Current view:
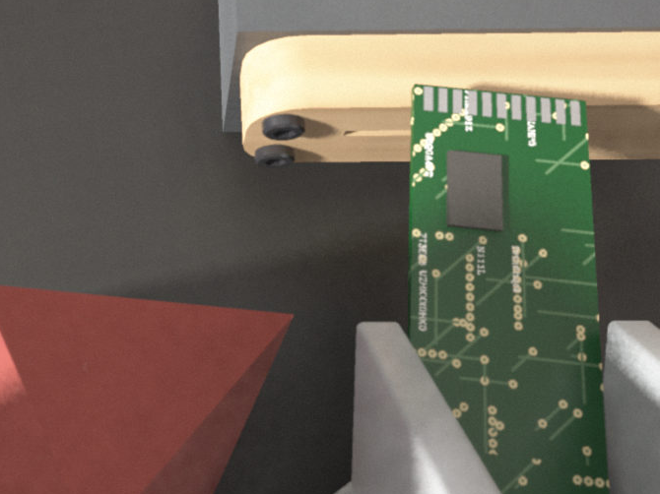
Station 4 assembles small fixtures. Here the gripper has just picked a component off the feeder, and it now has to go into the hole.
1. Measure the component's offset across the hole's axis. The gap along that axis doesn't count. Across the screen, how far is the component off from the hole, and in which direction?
12 mm to the right
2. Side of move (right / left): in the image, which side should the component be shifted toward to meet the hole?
Left
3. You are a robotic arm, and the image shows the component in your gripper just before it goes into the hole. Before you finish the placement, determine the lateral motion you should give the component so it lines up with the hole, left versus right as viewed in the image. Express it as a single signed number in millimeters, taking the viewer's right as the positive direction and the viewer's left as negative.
-12 mm
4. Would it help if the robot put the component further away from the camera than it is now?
Yes
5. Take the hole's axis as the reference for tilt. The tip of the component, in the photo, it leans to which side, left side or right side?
right
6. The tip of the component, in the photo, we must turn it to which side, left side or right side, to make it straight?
left
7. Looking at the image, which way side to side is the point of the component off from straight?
Right
